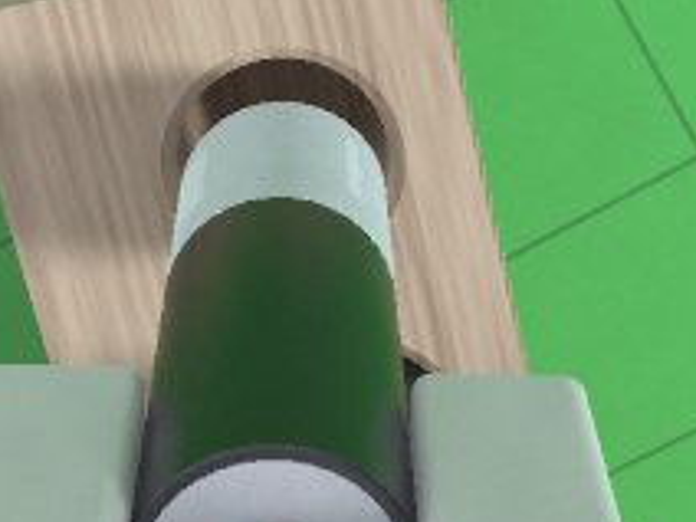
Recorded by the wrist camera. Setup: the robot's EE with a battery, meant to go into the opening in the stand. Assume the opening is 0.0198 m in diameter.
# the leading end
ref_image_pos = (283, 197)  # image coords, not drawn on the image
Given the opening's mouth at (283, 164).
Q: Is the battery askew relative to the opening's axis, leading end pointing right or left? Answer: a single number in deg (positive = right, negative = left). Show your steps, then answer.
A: Leading end at (283, 197)
50 mm back along its center line: (276, 464)
If it were straight, that would be at (268, 464)
The difference has a component of 7.4 px right
At about 14.85 px/mm, that's 7.4 / 14.85 = 0.5 mm
Its back end leans asin(0.5 / 50) = 1° that way, so its leading end points left
So: -1
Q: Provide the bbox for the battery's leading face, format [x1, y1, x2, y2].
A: [181, 101, 385, 291]
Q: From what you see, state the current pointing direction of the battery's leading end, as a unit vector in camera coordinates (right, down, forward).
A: [-0.02, -0.32, 0.95]
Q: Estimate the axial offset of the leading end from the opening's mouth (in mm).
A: 8.4 mm
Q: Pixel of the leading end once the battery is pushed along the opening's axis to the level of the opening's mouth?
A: (284, 165)
